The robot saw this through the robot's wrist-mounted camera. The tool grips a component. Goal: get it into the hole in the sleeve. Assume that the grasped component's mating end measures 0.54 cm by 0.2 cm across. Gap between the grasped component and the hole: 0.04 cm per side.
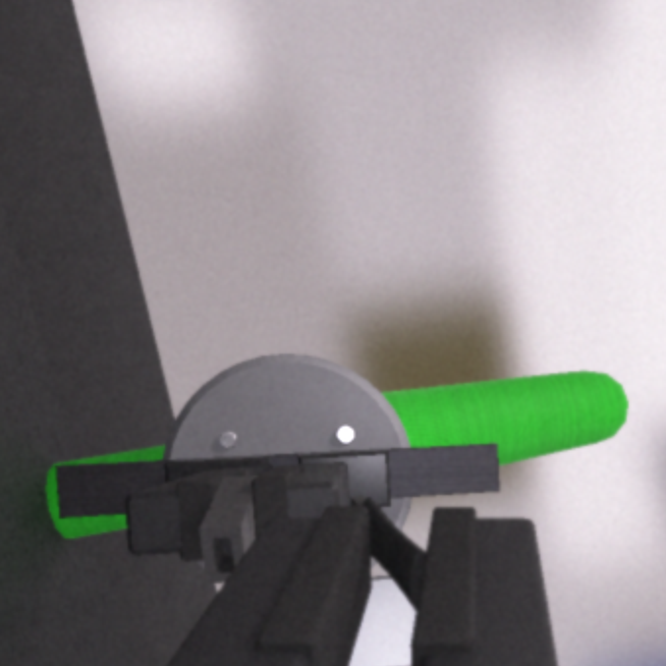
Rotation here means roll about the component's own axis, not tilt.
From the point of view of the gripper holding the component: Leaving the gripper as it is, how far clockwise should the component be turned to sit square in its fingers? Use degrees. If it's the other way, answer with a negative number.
0

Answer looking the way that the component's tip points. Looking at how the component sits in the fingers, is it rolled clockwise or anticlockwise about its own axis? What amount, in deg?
0°
